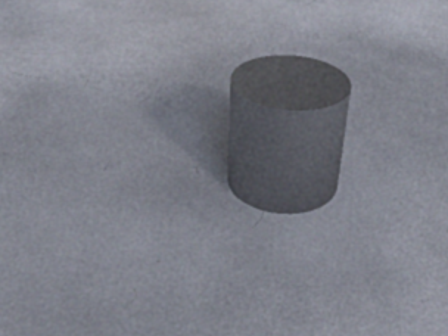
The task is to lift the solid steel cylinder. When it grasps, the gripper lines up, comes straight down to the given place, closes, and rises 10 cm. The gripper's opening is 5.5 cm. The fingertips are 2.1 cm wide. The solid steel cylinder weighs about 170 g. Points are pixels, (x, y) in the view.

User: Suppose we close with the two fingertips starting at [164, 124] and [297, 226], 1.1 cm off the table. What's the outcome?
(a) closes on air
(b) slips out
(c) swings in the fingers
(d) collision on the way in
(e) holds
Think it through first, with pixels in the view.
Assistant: Way in: clear.
The fingers overlap it by 2.0 cm from their tips.
They meet a corner or a slope.
That's too steep for friction to hold.
Answer: b
